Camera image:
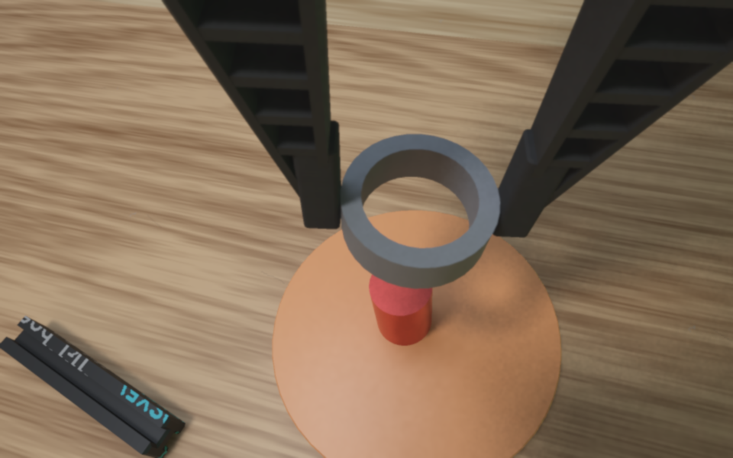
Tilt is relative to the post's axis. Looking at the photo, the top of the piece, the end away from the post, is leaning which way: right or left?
right
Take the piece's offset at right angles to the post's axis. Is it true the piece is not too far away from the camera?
Yes
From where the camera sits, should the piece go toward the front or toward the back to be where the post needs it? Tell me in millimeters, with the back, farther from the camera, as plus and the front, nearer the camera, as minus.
+4 mm
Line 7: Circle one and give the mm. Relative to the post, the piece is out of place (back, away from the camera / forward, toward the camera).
Forward, toward the camera, 4 mm
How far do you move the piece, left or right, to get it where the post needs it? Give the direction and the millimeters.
5 mm left
